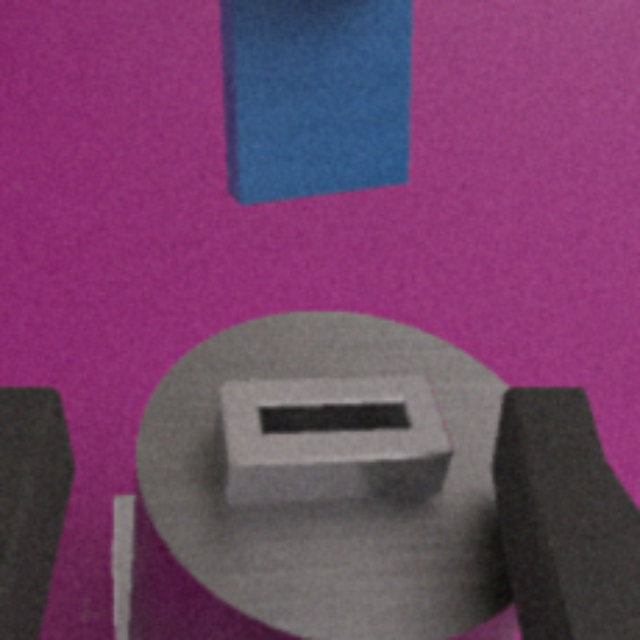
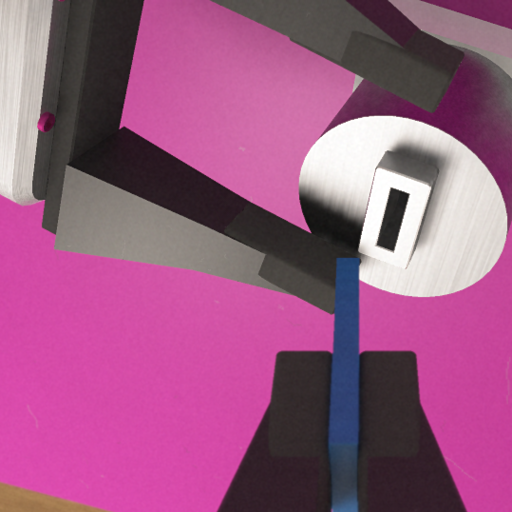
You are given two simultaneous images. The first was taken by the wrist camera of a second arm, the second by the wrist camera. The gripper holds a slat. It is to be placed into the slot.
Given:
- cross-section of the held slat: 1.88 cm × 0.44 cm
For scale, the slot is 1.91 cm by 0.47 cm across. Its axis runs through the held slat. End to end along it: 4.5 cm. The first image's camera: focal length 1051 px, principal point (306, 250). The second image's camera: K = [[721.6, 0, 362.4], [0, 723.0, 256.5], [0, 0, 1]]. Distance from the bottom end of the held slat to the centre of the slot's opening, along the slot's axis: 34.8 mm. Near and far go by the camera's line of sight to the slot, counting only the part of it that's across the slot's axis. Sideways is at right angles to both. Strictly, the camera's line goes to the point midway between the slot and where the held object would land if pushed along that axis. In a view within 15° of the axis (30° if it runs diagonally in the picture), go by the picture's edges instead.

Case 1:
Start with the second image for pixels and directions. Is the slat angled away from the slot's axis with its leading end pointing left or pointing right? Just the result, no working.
left
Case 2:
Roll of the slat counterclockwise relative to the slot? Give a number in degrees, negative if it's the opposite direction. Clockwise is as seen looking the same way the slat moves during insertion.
+10.5
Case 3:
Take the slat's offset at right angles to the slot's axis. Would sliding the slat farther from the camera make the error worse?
No
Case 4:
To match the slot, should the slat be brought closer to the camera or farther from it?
Farther
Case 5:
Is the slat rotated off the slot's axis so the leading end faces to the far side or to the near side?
far side
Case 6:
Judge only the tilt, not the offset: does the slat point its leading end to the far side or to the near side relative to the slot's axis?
far side
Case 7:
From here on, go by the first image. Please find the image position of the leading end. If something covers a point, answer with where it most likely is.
(319, 189)
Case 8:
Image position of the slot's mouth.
(335, 415)
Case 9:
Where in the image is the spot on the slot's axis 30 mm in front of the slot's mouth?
(375, 227)
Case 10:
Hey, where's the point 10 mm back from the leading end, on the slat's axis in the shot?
(318, 95)
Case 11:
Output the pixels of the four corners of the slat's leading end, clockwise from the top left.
(227, 195), (391, 173), (409, 184), (240, 207)
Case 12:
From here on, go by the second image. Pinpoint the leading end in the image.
(348, 292)
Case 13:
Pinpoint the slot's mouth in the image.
(391, 220)
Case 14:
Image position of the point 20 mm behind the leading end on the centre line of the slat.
(347, 364)
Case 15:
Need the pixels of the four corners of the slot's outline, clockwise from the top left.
(390, 187), (408, 194), (393, 252), (375, 245)
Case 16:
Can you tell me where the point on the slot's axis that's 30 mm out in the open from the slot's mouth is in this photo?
(350, 300)
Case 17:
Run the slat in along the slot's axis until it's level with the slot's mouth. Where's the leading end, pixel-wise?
(397, 199)
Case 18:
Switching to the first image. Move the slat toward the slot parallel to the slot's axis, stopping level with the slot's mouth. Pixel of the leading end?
(281, 417)
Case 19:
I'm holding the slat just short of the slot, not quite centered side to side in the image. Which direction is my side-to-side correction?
Rightward.
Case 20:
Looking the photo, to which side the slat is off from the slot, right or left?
Left
